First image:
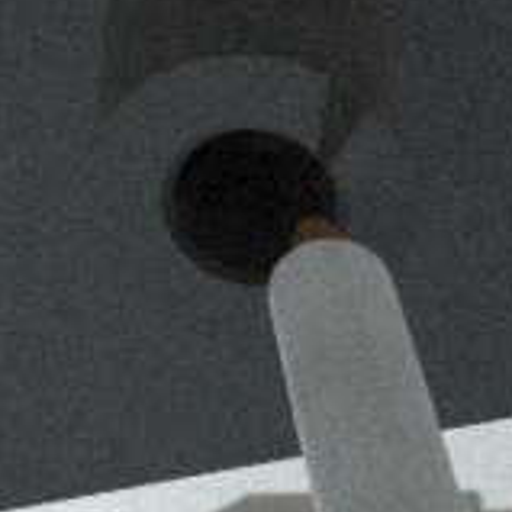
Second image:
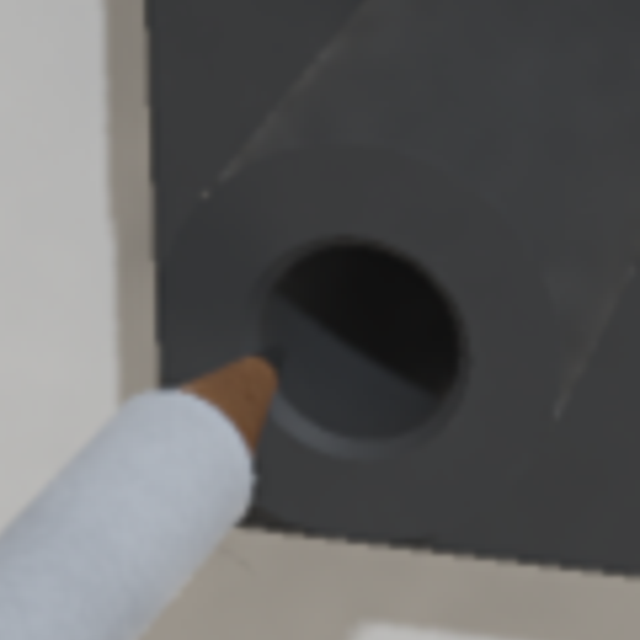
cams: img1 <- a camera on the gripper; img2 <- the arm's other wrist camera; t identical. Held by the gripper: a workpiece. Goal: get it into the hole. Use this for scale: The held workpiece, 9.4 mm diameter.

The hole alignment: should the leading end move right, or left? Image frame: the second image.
right

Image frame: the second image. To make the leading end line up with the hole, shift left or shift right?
right

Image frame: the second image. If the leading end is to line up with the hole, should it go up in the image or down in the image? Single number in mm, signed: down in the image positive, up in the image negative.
0.3

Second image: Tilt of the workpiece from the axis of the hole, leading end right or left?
right
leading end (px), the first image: (310, 213)
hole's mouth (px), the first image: (256, 206)
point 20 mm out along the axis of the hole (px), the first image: (259, 306)
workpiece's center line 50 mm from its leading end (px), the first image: (386, 495)
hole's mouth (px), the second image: (354, 350)
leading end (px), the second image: (278, 352)
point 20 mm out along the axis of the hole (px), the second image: (260, 493)
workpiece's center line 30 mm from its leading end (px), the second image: (84, 569)
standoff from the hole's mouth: 2.3 mm
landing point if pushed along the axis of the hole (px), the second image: (289, 337)
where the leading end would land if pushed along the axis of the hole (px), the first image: (309, 203)

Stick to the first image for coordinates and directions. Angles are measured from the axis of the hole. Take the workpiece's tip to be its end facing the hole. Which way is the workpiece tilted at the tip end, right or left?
Left

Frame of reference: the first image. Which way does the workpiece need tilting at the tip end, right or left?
Right
